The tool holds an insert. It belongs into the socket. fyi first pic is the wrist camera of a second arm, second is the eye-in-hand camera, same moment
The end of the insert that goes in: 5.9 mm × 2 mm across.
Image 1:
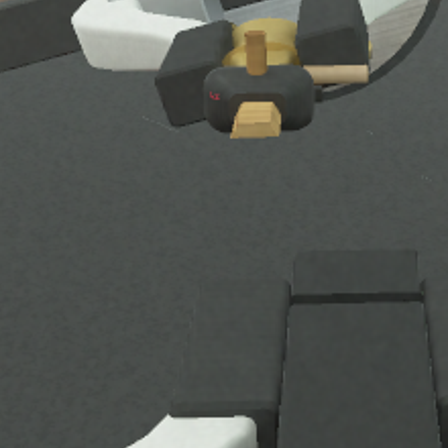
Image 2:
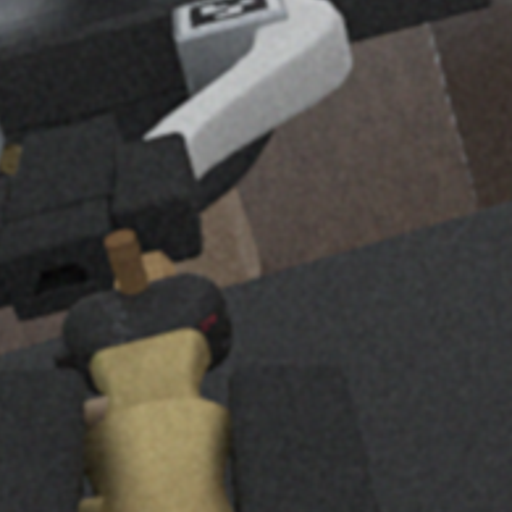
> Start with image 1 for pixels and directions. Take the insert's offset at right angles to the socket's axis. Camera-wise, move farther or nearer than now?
Farther

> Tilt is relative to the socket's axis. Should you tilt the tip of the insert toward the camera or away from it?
away

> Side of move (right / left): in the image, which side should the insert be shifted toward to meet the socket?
Right

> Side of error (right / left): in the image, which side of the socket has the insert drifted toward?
Left
